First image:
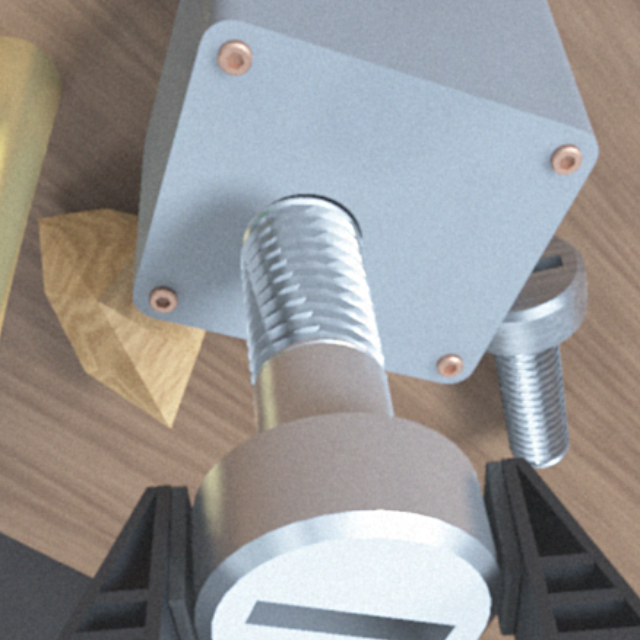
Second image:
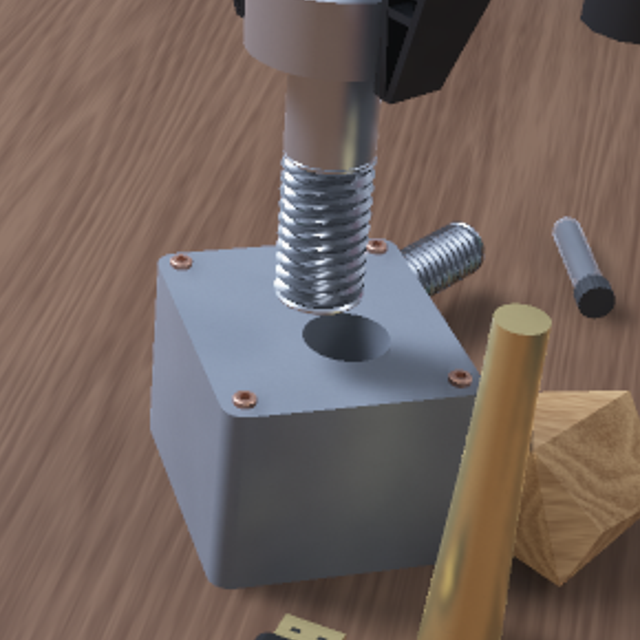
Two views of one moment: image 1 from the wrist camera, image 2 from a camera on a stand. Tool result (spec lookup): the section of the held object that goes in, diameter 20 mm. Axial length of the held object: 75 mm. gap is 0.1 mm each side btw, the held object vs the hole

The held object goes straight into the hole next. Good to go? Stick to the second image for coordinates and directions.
Not yet. Shift the held object 7 mm right and 8 mm away from the camera. Then guide it straight in.
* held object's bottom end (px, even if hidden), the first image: (300, 246)
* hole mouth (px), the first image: (305, 242)
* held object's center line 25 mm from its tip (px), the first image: (314, 349)
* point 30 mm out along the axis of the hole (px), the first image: (313, 357)
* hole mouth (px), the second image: (346, 337)
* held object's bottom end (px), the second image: (318, 294)
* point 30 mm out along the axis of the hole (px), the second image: (361, 220)
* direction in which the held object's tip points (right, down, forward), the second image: [-0.03, 0.81, 0.58]
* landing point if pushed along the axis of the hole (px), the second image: (312, 352)
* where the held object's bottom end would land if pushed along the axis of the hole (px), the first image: (297, 190)
